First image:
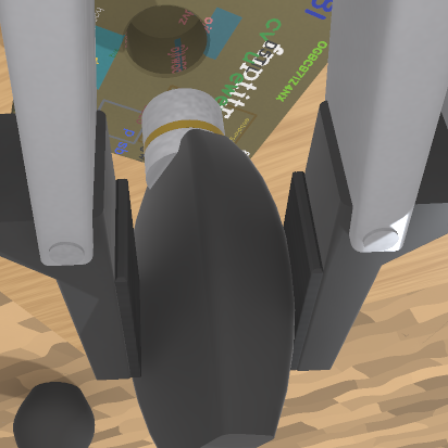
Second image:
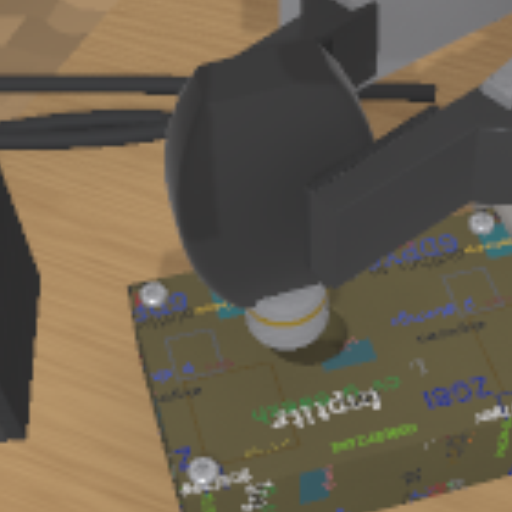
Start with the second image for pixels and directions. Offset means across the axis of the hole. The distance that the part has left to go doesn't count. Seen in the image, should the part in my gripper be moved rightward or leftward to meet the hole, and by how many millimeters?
Rightward, 4 mm

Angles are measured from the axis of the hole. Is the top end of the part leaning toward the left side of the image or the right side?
Left side

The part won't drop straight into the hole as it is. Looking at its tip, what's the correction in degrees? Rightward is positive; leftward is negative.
-3°

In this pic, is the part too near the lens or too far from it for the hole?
Too near

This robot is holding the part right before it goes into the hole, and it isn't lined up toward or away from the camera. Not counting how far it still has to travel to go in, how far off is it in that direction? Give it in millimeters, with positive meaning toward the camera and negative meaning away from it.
+8 mm

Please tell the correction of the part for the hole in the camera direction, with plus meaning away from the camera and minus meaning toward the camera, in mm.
+8 mm

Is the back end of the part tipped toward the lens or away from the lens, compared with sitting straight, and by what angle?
Toward the lens, 5°

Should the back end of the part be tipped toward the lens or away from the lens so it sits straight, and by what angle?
Away from the lens, 5°
